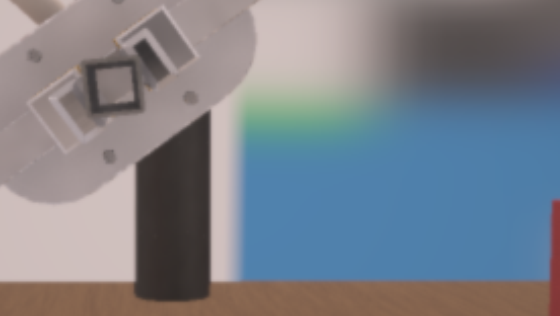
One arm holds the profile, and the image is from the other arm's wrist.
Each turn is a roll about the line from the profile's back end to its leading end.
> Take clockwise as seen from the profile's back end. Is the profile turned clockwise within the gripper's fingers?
No

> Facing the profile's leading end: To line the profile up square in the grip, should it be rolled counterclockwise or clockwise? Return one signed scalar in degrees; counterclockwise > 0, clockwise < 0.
30

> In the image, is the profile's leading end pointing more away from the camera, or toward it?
Toward

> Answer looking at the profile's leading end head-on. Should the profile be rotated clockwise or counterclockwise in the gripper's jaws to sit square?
Counterclockwise

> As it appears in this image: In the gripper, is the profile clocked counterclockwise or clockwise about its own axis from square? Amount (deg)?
Clockwise, 30 deg
